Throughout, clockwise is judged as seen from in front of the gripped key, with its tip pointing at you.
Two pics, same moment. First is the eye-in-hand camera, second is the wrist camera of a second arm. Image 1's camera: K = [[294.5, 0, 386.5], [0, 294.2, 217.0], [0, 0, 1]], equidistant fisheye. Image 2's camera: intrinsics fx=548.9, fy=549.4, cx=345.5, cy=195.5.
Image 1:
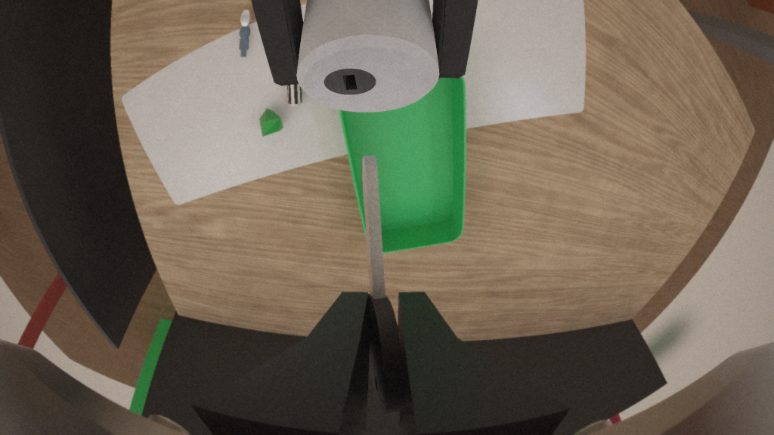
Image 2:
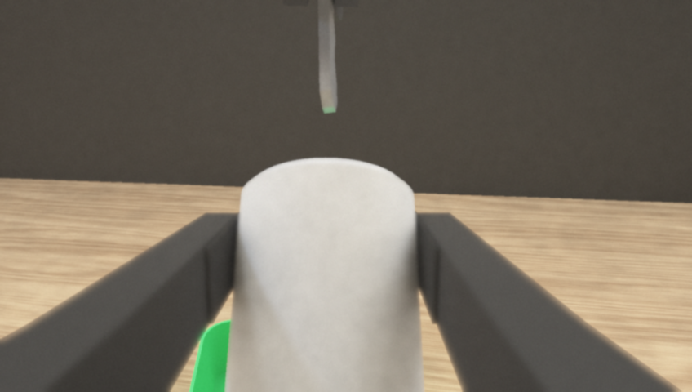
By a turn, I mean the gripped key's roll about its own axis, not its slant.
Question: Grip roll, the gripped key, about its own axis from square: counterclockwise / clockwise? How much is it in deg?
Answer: 11° counterclockwise
